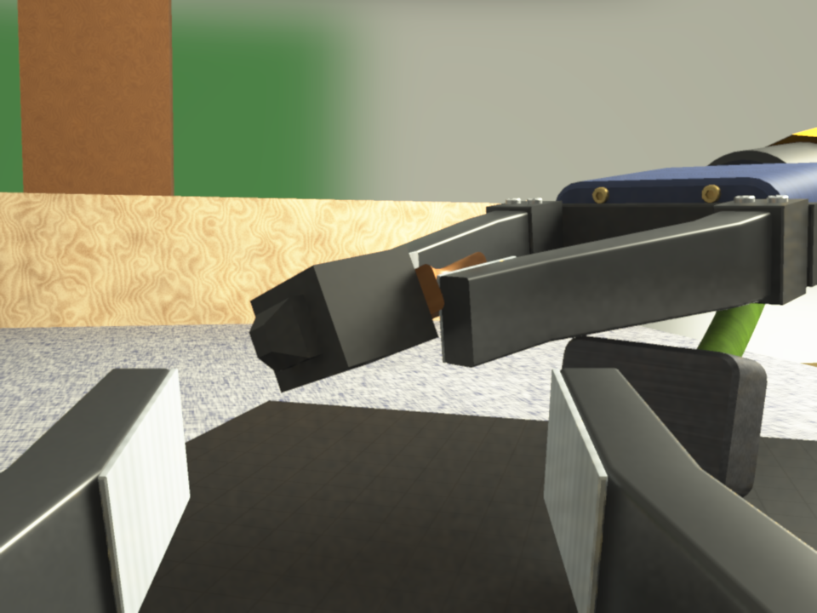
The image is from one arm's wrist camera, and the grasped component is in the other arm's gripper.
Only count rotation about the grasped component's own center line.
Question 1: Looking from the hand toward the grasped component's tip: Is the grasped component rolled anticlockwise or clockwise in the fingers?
Clockwise

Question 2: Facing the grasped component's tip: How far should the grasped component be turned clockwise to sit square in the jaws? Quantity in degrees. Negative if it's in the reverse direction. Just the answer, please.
21.5

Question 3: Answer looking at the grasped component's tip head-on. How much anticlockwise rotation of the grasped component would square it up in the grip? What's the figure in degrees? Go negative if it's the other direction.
-21.5

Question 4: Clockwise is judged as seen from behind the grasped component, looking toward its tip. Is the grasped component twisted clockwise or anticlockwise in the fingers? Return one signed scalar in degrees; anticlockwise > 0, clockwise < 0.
-21.5
